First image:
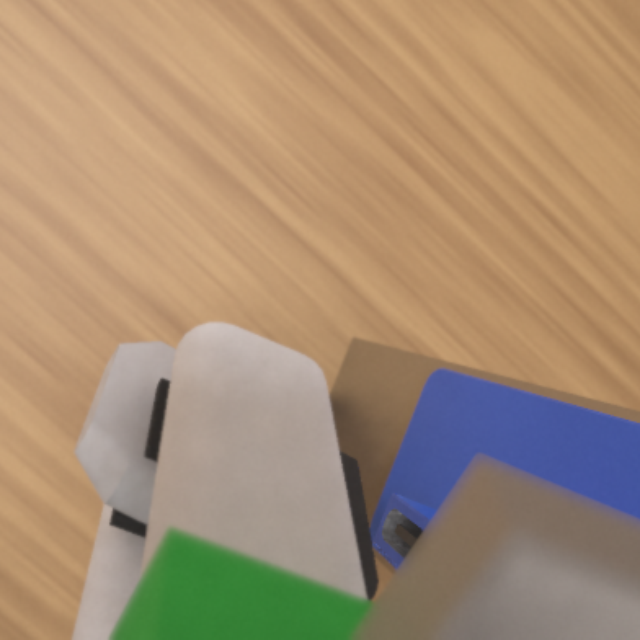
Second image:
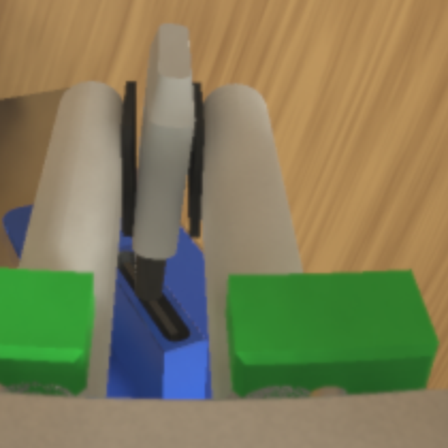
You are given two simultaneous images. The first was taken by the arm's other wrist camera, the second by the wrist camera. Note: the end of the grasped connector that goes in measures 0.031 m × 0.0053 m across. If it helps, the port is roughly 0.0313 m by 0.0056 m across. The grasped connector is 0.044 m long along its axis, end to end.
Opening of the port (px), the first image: (420, 550)
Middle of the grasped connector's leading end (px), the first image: (358, 526)
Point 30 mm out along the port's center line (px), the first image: (244, 482)
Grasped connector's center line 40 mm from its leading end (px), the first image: (125, 406)
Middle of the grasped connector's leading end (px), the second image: (149, 252)
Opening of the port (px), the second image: (149, 293)
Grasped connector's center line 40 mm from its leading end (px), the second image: (171, 71)
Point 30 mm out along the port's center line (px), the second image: (149, 173)
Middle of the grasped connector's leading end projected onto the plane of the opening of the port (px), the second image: (148, 293)
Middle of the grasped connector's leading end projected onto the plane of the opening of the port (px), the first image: (420, 550)
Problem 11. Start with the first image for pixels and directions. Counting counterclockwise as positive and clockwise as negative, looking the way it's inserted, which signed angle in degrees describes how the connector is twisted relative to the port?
-25°
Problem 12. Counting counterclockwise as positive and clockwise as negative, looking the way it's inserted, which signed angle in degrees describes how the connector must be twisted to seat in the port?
25°
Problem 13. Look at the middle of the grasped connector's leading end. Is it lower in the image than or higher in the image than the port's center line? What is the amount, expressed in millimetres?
0.0 mm
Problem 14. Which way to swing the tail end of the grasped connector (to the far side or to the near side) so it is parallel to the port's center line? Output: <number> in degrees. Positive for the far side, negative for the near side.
1
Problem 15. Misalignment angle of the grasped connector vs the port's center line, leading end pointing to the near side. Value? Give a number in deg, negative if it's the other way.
-1
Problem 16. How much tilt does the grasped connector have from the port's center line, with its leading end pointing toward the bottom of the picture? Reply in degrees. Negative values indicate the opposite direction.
5
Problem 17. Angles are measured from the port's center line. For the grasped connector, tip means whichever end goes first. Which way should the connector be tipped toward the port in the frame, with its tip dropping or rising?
rising
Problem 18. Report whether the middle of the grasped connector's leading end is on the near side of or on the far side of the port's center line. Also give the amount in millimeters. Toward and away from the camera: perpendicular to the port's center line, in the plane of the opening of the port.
Far side, 0.1 mm
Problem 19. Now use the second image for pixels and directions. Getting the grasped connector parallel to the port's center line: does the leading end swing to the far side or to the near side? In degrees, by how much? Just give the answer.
Far side, 2 deg
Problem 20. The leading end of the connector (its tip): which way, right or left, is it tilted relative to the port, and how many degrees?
Left, 5°
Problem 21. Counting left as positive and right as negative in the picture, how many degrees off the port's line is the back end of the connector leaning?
-5°
